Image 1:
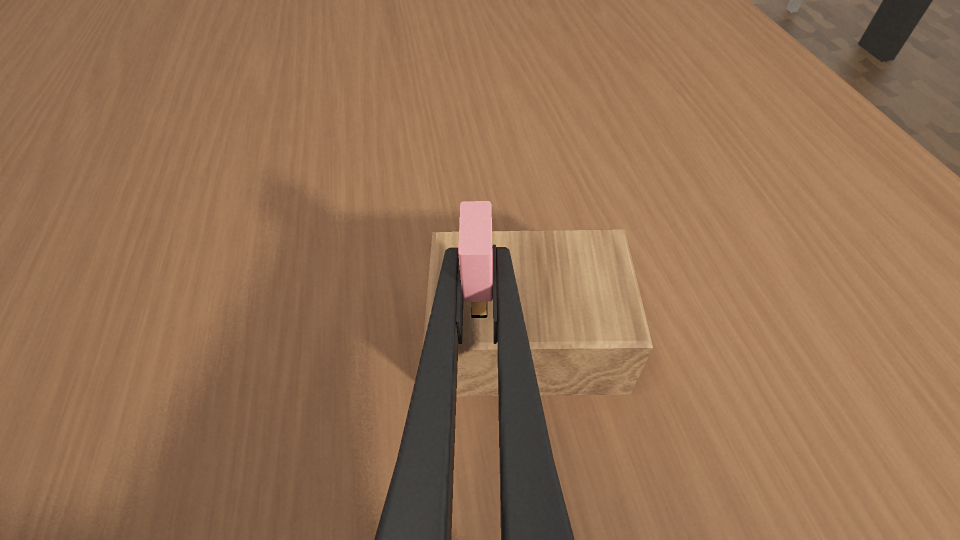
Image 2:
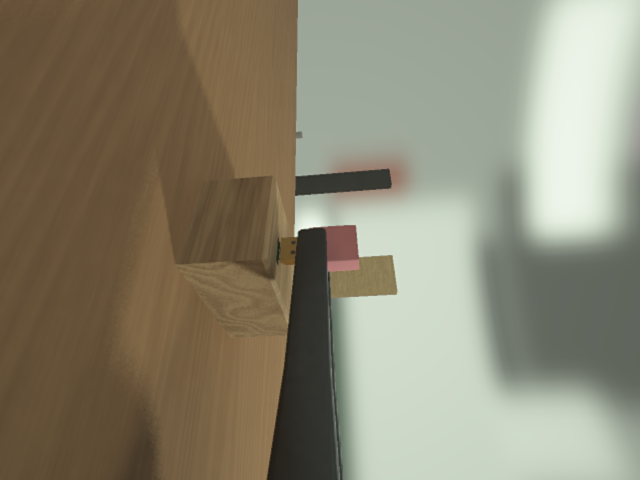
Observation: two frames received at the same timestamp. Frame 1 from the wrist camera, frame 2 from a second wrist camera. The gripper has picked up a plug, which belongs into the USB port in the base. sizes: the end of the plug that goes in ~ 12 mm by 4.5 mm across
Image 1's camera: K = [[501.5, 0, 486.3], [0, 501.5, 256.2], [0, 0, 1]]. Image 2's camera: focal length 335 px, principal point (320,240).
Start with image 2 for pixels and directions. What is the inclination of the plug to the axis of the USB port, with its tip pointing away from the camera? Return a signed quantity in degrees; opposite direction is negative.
0.3
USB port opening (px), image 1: (479,300)
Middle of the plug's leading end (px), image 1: (479,298)
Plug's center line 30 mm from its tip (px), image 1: (475,234)
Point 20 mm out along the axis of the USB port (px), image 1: (477,260)
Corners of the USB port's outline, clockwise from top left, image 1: (471,284), (487,284), (487,317), (471,318)
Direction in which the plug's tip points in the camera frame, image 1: [0.02, 0.63, 0.78]
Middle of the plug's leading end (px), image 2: (281,251)
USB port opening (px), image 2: (278,251)
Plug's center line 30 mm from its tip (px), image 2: (350,247)
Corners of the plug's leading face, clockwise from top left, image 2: (281,237), (282,243), (280,265), (278,259)
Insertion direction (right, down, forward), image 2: [-0.99, 0.07, 0.08]
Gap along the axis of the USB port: 1.3 mm
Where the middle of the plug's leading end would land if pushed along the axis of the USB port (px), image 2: (278,251)
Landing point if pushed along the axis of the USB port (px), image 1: (479,301)
